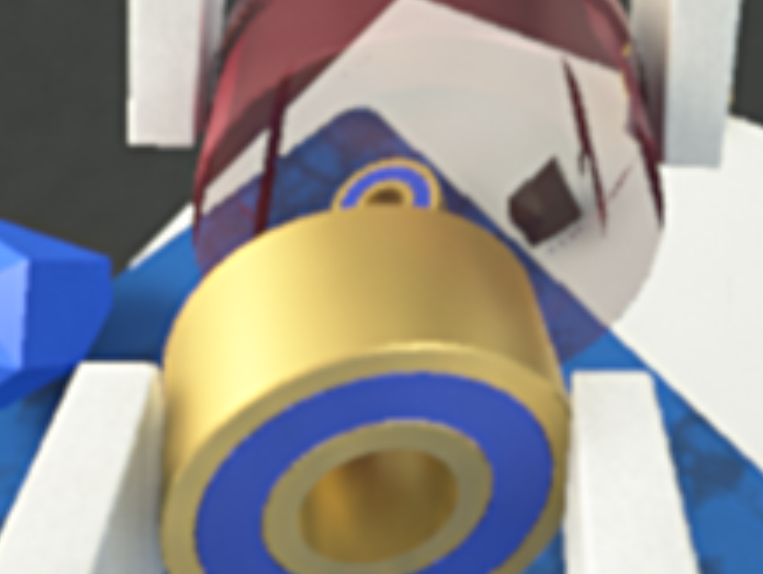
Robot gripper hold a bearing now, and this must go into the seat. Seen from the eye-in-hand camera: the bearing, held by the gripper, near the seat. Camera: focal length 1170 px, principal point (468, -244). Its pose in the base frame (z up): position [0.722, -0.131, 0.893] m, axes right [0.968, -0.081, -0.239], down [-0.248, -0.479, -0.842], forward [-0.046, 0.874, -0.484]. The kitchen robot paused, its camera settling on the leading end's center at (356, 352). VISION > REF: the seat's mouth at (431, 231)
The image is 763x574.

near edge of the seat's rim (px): (434, 86)
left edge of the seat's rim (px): (253, 233)
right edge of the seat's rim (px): (605, 228)
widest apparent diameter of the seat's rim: 353 px
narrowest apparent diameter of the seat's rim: 273 px
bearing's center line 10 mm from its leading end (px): (369, 438)
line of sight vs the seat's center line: 43.9°
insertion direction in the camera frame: [-0.05, -0.37, 0.93]
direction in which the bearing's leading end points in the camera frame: [-0.21, -0.37, 0.90]
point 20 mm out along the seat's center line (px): (435, 384)
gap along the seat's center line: 12.0 mm
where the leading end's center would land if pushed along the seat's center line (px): (360, 264)
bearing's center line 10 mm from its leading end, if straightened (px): (352, 439)
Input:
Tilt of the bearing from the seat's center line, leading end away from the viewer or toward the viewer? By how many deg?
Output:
0.1° toward
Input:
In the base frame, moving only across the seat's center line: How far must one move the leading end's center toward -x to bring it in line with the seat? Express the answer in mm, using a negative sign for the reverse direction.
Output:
-9.0
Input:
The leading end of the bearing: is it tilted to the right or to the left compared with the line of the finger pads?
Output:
left
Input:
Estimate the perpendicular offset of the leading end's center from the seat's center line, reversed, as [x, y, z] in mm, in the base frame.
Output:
[9.0, 0.3, 2.3]
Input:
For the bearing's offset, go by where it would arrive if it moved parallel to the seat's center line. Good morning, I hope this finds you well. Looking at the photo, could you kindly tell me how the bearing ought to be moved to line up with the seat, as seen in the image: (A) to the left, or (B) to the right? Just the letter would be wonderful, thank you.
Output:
B
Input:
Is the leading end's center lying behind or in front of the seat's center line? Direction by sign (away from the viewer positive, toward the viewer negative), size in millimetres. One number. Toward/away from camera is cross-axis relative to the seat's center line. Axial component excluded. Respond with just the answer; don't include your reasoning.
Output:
4.7
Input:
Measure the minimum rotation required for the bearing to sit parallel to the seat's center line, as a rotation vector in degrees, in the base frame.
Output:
[-3, -1, -9]
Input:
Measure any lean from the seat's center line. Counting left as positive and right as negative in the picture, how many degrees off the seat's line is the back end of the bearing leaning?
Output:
-9.3°
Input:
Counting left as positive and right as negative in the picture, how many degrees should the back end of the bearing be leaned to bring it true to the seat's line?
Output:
9.3°
